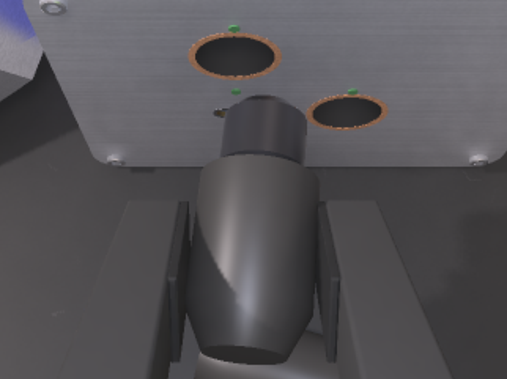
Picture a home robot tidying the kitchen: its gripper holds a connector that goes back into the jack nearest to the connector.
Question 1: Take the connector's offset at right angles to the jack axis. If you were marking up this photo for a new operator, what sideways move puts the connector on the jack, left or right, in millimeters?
Left, 6 mm

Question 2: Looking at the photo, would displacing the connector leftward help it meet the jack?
Yes

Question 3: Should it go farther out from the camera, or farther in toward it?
Farther out from the camera, 2 mm.

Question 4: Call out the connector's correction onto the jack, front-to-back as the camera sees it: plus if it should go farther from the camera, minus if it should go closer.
+2 mm

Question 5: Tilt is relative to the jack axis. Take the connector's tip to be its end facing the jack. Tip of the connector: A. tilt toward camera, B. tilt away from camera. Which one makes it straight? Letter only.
A

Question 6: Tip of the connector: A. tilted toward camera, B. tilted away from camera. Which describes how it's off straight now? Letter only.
B

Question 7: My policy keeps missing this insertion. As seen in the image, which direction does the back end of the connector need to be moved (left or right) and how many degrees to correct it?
Right, 5 degrees
